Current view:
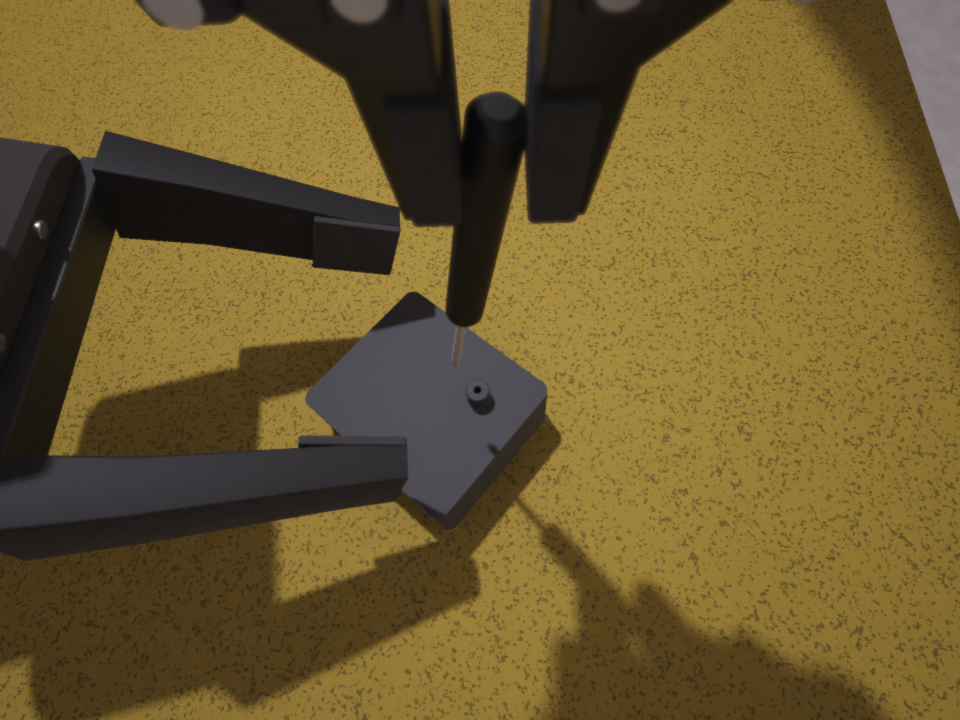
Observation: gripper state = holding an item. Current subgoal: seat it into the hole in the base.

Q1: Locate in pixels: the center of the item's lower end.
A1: (454,366)

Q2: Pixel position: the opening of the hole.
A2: (477,389)

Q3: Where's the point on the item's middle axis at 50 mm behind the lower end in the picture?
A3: (469,281)

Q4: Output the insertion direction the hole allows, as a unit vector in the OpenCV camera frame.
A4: [0.08, 0.42, 0.90]

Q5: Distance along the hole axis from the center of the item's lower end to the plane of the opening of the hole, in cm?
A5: 2.8 cm

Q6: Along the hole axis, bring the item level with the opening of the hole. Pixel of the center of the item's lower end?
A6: (464,400)

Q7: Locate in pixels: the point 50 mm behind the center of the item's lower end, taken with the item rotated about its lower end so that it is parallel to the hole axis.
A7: (424,267)

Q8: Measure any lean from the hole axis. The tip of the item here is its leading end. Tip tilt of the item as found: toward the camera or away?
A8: As found, the tip is tilted 6.4° away from the camera.

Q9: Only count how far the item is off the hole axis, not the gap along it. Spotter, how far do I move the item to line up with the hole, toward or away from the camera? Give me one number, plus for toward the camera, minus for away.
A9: -3 mm

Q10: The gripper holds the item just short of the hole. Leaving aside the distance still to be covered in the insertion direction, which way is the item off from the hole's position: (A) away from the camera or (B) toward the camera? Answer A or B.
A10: B

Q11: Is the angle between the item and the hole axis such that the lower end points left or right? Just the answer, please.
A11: left

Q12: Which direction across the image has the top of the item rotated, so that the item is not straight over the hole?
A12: Right
